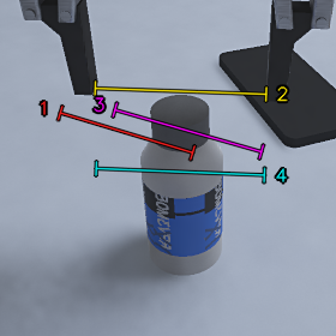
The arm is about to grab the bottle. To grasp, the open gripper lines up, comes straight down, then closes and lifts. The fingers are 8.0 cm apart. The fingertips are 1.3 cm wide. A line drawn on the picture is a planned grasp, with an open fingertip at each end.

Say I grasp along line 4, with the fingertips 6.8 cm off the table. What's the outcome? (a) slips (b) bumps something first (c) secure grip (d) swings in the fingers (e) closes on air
a
